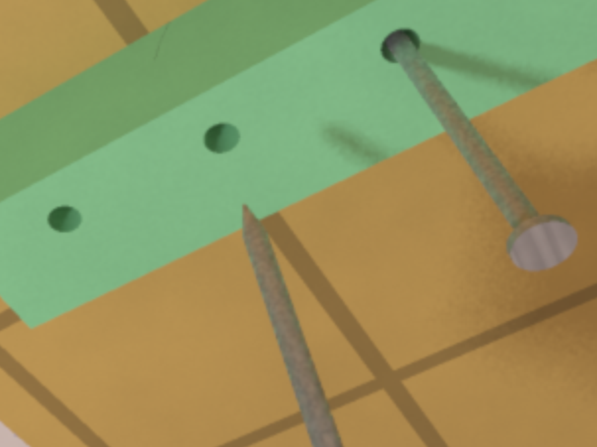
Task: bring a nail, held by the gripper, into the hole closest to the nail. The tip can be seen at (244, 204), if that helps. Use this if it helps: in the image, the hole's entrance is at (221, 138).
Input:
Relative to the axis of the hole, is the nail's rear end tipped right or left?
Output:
Right
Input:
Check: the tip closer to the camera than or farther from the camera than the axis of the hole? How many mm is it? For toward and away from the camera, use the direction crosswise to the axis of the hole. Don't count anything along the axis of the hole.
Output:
7.2 mm closer
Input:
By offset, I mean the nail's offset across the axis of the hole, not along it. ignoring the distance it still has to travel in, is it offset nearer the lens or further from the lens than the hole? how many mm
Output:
nearer the lens, 7.2 mm
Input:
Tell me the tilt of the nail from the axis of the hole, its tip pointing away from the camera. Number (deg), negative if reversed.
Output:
-18
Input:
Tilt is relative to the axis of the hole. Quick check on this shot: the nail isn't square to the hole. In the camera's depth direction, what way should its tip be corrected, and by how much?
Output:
Away from the camera, 18°
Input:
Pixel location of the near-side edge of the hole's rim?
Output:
(217, 123)
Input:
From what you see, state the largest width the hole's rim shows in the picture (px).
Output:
37
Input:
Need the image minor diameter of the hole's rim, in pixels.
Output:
30
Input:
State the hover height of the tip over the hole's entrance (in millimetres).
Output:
23.4
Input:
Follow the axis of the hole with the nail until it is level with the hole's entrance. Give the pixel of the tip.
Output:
(210, 94)
